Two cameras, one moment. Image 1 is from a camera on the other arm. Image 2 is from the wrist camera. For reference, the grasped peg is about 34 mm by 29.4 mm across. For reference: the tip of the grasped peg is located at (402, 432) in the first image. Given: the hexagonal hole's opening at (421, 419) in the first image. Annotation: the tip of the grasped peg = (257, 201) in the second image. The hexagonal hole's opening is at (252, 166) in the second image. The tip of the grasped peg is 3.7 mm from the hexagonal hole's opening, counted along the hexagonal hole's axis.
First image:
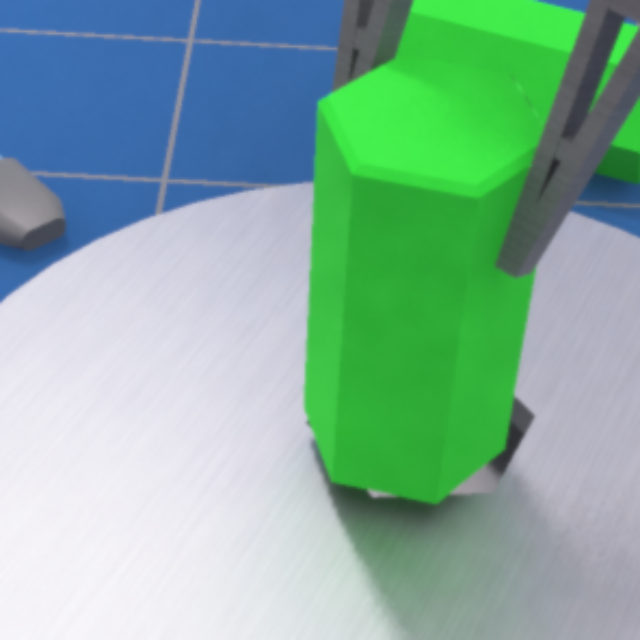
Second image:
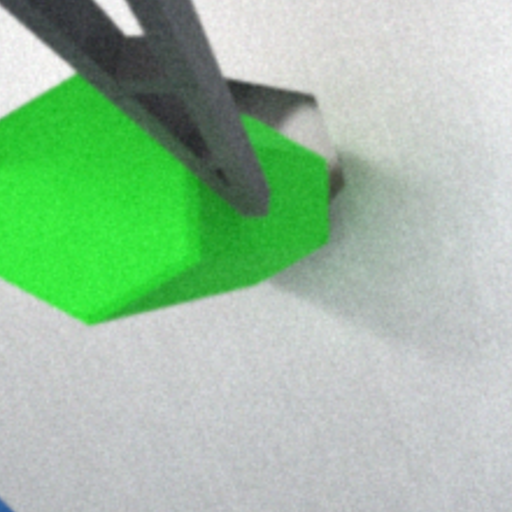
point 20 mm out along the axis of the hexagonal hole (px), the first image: (430, 333)
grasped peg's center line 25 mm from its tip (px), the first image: (414, 321)
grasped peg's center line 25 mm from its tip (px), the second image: (205, 200)
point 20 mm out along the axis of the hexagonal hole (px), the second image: (212, 161)
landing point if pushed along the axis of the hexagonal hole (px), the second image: (264, 202)
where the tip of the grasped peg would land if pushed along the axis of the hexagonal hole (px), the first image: (401, 448)
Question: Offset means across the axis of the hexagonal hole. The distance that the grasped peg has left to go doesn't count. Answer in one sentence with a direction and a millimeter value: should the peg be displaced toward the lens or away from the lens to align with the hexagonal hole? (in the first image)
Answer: It should be displaced 7.3 mm away from the lens.
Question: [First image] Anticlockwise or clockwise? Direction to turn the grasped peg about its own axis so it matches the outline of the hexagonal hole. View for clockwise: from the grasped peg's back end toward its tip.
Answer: anticlockwise
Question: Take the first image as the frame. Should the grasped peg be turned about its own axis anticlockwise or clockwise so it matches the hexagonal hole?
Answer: anticlockwise
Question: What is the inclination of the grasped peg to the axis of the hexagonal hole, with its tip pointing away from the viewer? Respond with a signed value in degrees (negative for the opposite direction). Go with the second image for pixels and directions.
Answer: 1
